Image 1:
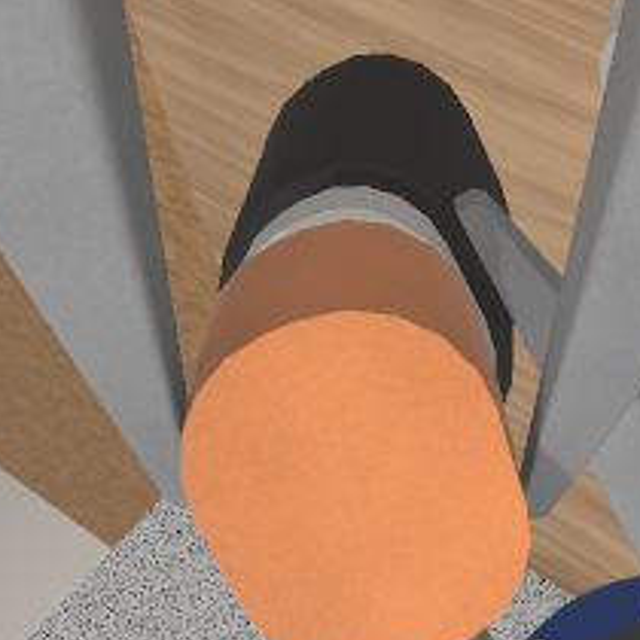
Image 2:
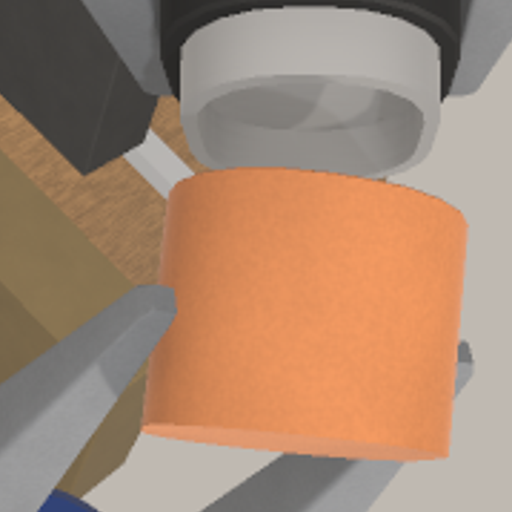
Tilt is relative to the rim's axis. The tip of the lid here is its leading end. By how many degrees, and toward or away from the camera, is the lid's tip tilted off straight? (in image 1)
4 degrees, away from the camera.
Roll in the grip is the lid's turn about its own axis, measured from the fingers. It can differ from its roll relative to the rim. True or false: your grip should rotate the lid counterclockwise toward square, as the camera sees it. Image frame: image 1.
False
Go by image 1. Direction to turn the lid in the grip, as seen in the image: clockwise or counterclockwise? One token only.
clockwise
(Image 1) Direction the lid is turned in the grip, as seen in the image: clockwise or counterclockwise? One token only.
counterclockwise
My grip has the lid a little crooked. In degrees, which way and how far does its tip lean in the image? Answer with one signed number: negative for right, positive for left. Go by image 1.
4°
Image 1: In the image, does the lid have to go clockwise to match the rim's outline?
No.
